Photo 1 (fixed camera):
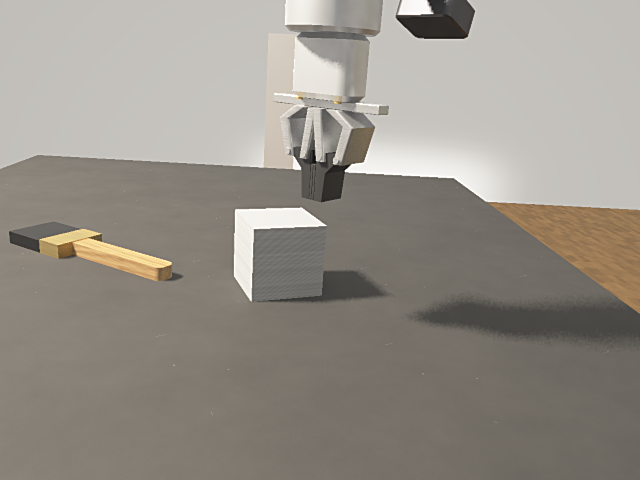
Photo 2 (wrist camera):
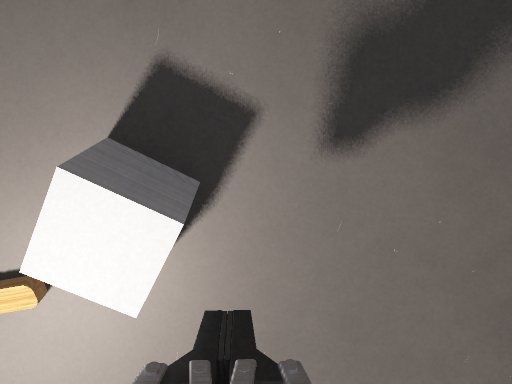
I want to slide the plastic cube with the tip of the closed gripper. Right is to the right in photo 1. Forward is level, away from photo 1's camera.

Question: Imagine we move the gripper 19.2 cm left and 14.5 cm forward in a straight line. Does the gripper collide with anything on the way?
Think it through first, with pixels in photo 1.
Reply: Path of the gripper's tip: (321, 197) to (118, 151)
Height above the table: 9.2 cm to 9.2 cm
Nothing is in the way.
Answer: No
